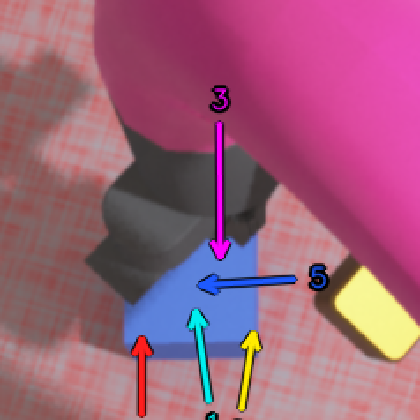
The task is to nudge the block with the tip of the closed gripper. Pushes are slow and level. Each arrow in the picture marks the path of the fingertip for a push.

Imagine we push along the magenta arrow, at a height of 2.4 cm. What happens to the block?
It slides, and turns clockwise by about 25° (seen from above).
